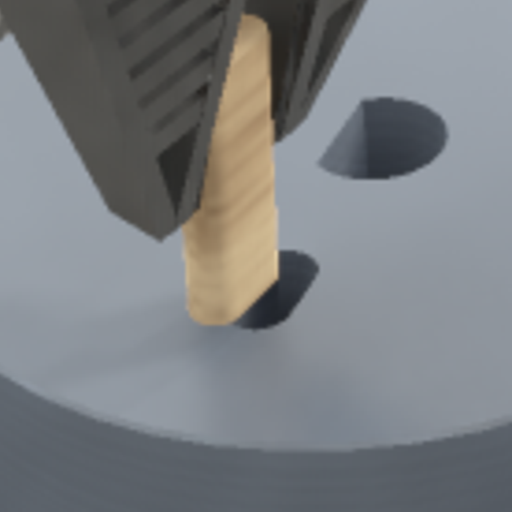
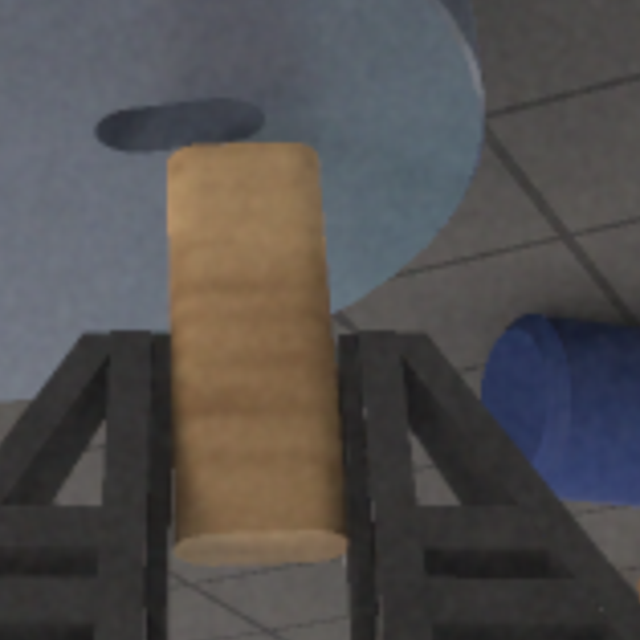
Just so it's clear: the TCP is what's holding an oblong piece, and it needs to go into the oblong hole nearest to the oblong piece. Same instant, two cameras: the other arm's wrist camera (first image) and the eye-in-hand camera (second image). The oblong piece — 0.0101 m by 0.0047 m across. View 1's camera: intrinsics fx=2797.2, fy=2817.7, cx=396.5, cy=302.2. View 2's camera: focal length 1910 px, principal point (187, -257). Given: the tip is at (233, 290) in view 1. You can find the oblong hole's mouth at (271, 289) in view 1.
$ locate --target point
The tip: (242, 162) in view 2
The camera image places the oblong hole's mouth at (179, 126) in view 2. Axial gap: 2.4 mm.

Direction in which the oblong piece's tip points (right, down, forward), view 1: [0.01, 0.77, 0.64]
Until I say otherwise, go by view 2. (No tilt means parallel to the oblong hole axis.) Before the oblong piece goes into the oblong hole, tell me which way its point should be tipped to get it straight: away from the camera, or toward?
Toward
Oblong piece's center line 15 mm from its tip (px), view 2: (253, 377)
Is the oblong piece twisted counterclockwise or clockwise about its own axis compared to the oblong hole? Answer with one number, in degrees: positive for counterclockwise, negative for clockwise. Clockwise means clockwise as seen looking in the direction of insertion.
-10
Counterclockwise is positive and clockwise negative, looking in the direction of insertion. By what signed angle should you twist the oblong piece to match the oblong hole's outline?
+10°
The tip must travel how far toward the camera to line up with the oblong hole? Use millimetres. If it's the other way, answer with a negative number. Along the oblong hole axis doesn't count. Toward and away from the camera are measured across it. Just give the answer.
1
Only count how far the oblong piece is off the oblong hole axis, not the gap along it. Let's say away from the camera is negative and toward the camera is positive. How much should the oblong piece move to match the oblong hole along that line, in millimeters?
+1 mm
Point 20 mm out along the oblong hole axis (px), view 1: (249, 98)
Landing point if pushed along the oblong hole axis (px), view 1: (236, 312)
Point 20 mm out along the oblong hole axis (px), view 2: (188, 423)
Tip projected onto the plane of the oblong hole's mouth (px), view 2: (241, 130)
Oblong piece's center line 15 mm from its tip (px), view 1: (225, 150)
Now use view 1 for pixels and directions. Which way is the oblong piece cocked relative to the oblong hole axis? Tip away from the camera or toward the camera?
Away
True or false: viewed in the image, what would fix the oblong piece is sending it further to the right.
True
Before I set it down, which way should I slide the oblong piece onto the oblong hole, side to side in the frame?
Right
